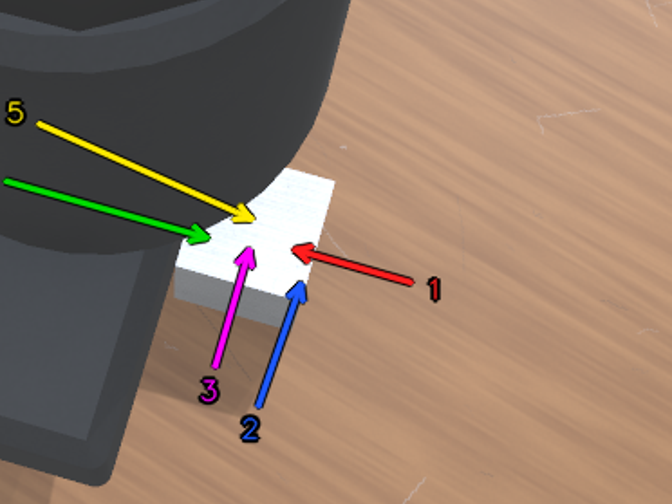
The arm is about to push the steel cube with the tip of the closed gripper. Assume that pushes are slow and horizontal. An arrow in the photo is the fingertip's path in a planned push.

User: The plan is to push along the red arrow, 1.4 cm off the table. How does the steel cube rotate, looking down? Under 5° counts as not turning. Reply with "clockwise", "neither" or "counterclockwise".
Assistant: neither
